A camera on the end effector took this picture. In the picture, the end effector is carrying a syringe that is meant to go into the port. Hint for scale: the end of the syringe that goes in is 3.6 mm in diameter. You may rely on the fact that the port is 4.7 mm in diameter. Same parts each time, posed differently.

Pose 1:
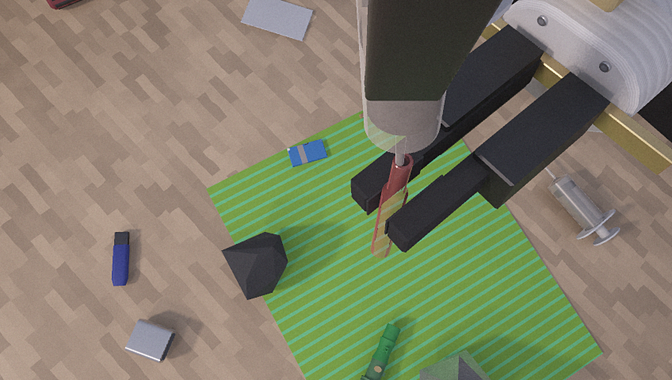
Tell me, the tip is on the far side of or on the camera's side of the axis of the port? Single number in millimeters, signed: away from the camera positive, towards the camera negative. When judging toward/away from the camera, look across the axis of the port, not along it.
-2
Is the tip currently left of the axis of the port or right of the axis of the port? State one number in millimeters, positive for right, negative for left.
-1

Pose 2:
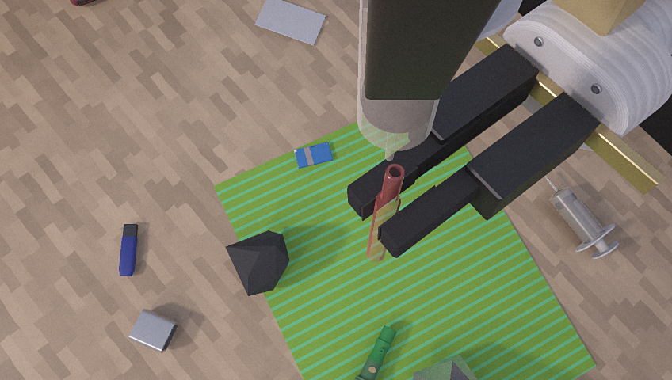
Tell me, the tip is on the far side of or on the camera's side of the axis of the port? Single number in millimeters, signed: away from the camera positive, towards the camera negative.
-1
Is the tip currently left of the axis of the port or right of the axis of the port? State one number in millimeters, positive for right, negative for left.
-3

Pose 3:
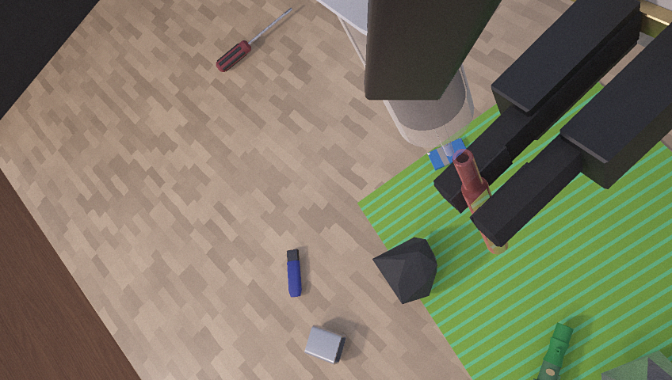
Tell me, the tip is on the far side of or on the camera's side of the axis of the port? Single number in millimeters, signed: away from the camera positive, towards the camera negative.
-1
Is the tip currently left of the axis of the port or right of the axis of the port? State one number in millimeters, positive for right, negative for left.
-3

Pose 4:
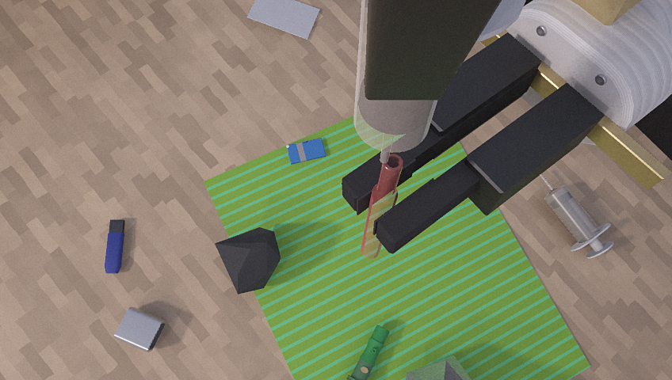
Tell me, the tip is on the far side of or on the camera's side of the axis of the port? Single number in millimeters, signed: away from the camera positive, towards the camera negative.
-1
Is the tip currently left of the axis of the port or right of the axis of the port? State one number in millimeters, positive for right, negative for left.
-3

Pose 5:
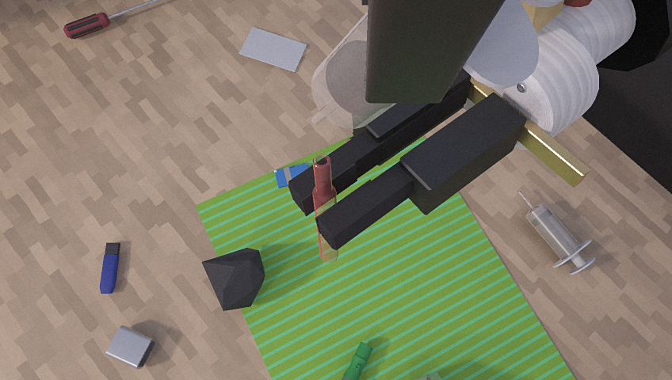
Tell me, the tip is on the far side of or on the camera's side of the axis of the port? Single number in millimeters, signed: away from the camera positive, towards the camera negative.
0
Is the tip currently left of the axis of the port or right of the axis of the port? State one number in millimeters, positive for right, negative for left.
-1

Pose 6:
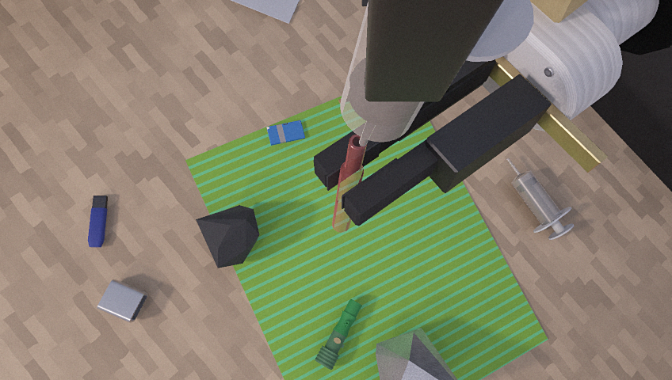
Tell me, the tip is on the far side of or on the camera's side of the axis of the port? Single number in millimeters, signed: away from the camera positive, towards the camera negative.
-9
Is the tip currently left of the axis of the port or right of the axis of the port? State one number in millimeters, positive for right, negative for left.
2

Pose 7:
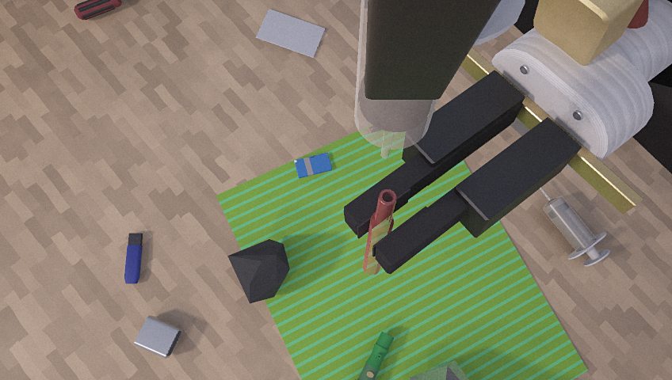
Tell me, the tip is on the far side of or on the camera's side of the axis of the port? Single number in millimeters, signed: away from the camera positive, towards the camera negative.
3
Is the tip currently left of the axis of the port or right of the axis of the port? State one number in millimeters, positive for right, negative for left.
-4
